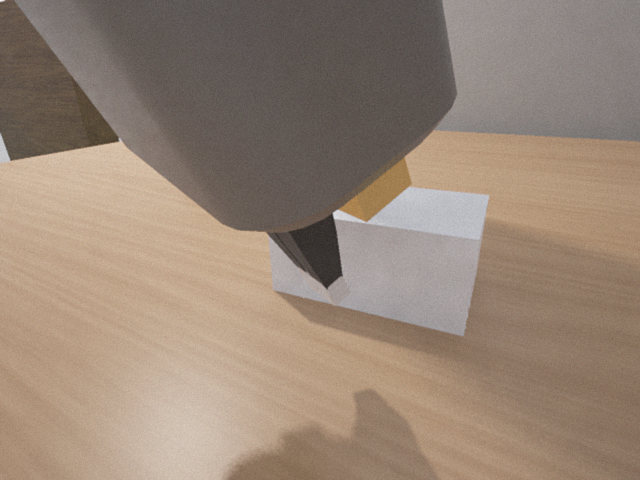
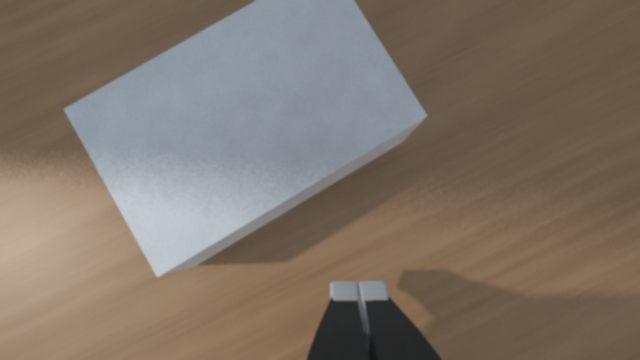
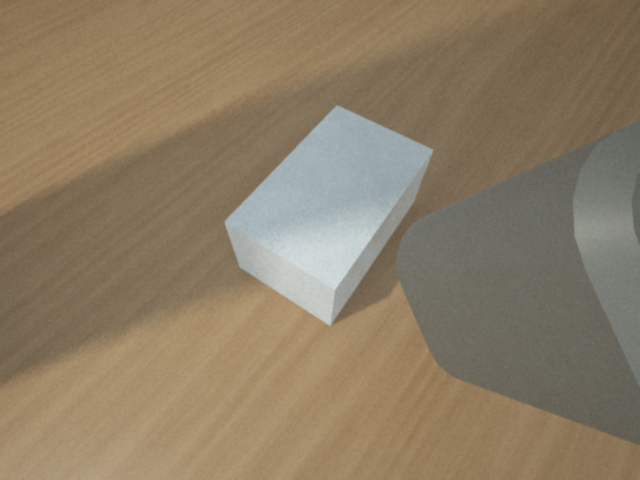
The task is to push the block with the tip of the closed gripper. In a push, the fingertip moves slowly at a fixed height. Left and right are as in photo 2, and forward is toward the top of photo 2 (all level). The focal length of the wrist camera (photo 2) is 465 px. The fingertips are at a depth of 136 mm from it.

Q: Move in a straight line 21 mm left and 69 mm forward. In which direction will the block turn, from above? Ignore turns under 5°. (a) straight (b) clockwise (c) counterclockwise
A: c
